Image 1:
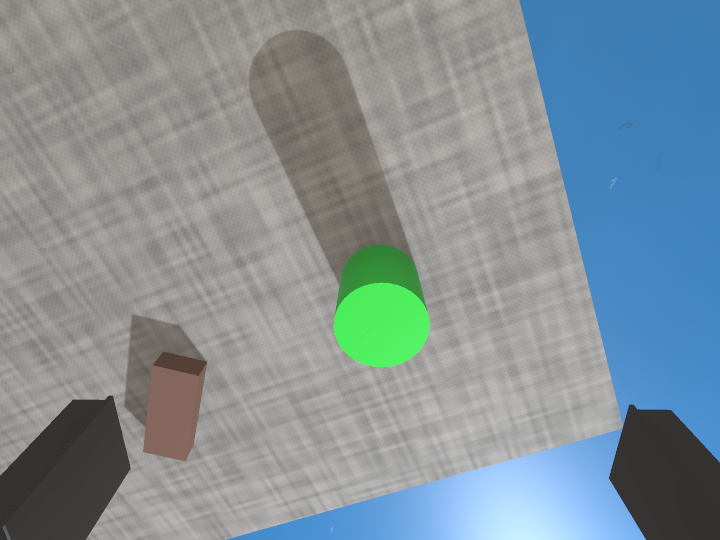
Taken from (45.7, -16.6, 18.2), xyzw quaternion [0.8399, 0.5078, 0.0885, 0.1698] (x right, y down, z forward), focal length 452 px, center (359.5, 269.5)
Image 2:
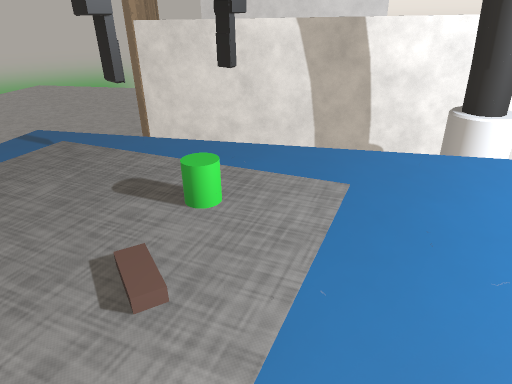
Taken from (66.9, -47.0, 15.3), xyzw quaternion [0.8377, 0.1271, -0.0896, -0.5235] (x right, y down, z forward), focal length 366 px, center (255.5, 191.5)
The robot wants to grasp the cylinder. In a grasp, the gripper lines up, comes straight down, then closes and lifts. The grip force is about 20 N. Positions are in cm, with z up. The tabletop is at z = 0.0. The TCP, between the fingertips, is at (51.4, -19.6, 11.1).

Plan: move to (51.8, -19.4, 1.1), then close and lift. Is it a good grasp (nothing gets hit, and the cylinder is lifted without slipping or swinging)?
Yes
